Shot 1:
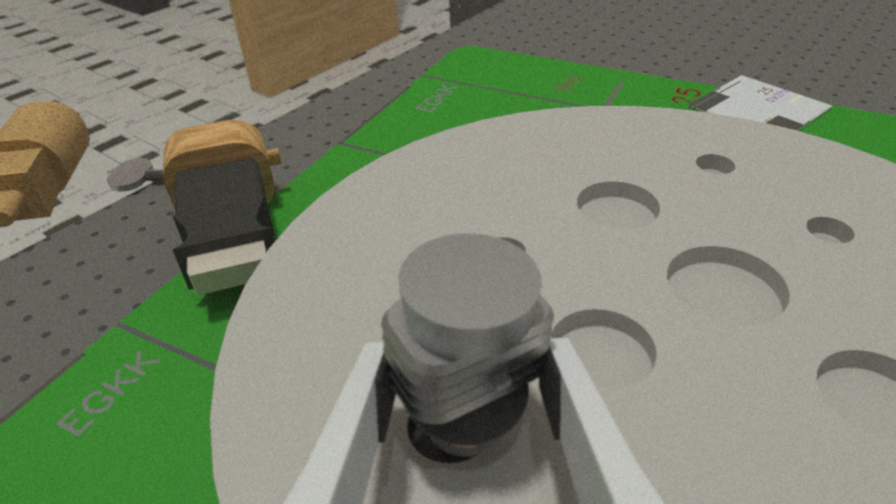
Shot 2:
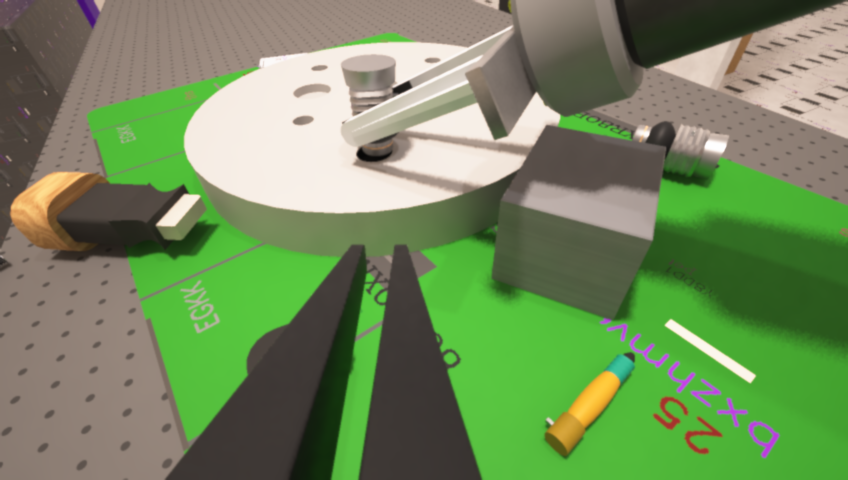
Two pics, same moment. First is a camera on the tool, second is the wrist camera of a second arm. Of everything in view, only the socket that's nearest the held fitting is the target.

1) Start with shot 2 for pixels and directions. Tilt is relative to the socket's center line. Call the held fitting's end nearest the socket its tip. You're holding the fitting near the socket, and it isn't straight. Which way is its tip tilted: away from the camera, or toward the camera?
toward

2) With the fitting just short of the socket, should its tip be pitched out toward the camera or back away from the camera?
Back away from the camera

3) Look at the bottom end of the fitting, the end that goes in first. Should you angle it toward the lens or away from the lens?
away

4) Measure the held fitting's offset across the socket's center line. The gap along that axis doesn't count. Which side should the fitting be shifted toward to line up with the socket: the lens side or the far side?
the lens side

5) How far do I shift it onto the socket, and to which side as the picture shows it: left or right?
3 mm to the left

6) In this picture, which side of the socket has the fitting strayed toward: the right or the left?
It has strayed toward the right.
